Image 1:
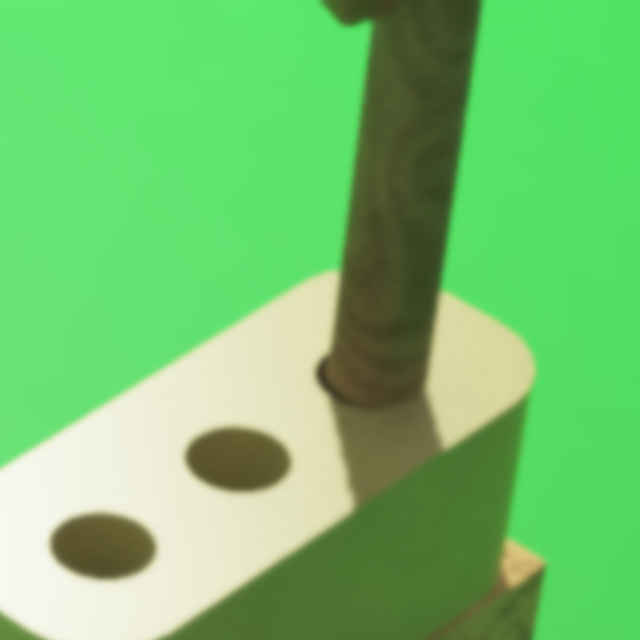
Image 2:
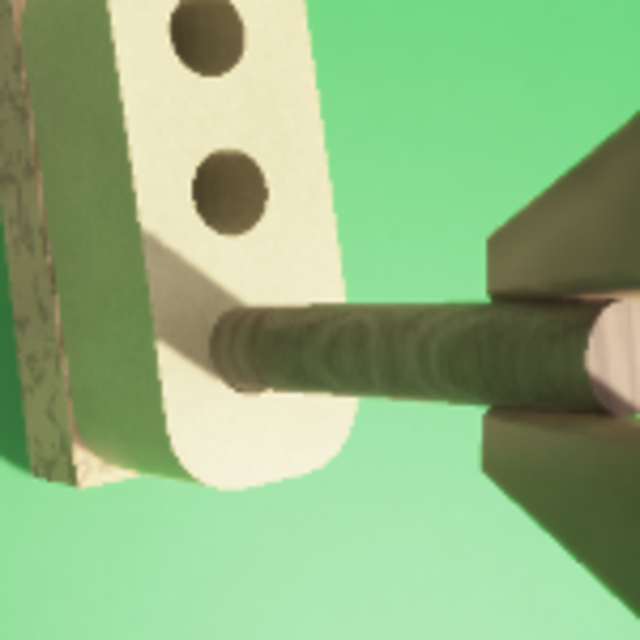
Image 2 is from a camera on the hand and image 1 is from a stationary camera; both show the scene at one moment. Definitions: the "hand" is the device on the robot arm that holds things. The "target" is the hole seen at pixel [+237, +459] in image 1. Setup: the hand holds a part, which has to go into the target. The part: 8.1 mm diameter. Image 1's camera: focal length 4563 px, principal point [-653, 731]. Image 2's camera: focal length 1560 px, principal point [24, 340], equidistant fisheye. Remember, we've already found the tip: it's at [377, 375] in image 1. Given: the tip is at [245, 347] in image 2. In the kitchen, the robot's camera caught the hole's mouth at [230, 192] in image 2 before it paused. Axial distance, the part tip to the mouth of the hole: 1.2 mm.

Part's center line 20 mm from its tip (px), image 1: [405, 173]
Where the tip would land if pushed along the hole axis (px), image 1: [375, 387]
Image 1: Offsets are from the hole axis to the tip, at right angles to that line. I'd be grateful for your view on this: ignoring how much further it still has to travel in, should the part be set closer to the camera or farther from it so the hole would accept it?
closer
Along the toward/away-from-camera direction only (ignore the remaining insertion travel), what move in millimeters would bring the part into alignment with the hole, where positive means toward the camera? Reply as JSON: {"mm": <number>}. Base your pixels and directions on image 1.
{"mm": 11.2}
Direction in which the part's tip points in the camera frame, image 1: [0.05, 0.73, 0.68]
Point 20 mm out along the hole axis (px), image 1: [260, 258]
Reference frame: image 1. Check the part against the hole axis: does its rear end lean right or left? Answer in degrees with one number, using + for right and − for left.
0.0
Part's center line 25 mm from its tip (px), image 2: [400, 351]
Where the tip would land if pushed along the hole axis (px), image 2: [238, 346]
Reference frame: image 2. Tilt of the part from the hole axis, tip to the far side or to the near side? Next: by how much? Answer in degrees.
0.0°
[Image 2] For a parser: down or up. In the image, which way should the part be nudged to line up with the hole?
up
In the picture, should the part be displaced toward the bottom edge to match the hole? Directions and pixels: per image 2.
No
